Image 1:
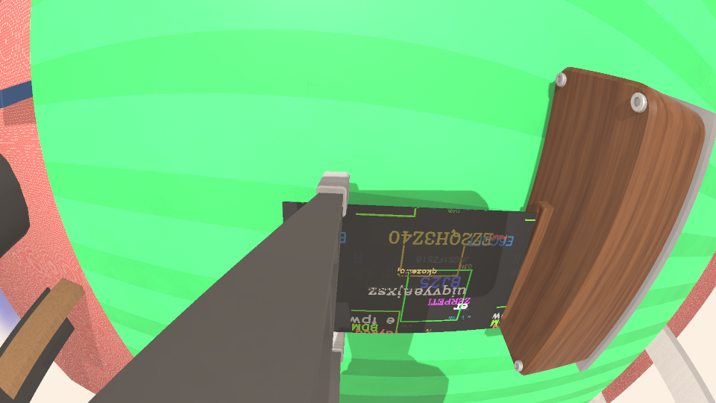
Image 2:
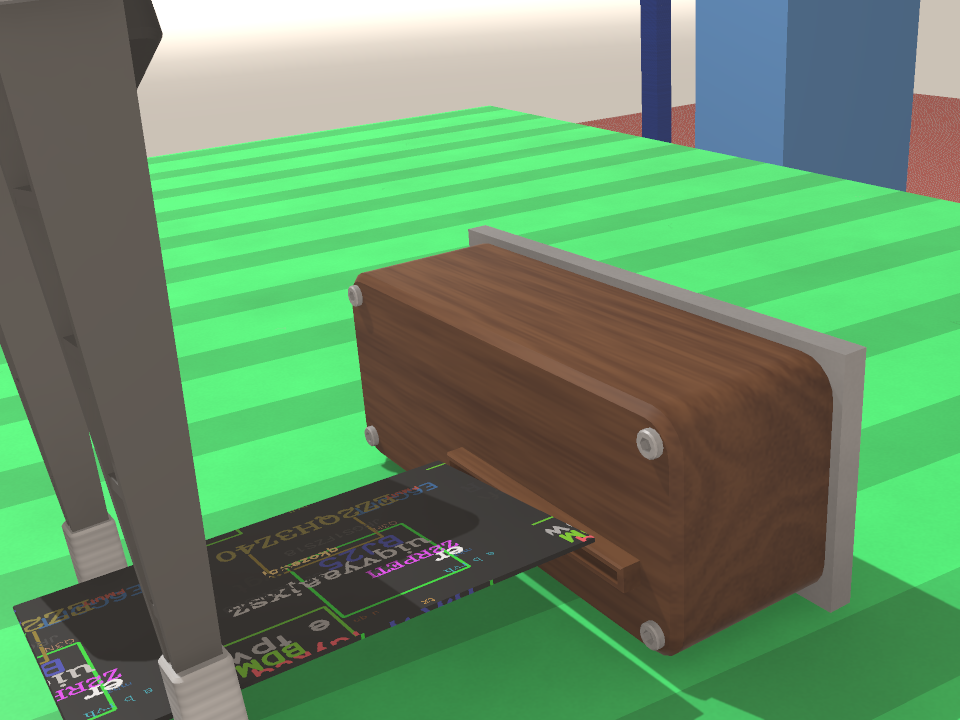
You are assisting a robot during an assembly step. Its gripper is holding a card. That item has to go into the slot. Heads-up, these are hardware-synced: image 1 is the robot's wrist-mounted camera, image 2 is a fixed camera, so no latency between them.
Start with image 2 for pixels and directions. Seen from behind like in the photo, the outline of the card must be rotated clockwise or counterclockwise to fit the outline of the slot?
clockwise

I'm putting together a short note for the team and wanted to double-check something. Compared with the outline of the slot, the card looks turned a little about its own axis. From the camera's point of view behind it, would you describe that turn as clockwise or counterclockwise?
Counterclockwise

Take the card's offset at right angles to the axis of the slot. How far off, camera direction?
2.9 mm too close to the camera.

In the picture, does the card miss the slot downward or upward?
It misses upward in the picture.

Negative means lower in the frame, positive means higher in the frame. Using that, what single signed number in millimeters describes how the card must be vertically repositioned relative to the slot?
-4.6 mm
